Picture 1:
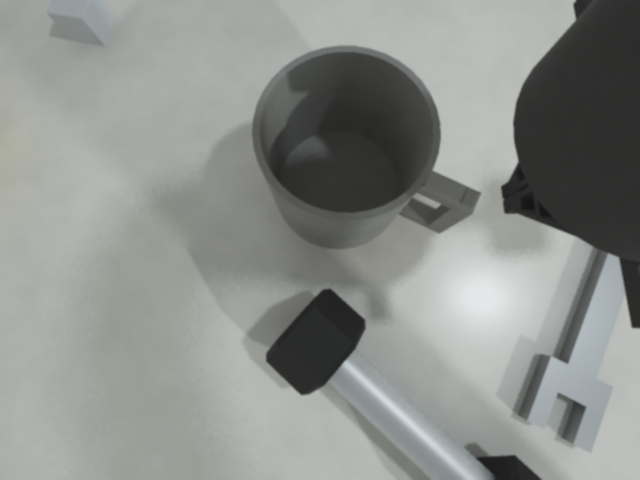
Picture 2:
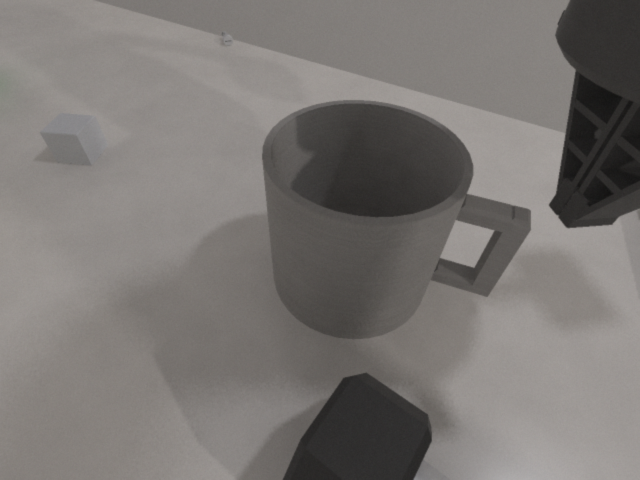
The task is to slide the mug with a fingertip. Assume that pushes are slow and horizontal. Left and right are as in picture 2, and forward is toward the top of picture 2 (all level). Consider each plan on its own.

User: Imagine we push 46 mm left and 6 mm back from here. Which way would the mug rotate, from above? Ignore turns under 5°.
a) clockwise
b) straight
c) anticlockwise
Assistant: a

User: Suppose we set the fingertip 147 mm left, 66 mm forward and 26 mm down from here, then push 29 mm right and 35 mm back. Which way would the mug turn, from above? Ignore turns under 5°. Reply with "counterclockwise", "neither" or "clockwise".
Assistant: counterclockwise

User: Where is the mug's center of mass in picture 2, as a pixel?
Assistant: [365, 233]

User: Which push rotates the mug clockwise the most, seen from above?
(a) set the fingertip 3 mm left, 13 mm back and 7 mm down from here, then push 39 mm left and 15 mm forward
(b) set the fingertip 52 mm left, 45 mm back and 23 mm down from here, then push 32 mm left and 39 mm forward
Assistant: (b)

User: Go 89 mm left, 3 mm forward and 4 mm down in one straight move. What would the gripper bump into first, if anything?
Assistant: The mug

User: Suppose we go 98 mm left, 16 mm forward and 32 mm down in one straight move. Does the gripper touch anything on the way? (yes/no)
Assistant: yes

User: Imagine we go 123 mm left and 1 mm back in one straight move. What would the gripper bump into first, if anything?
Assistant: The mug
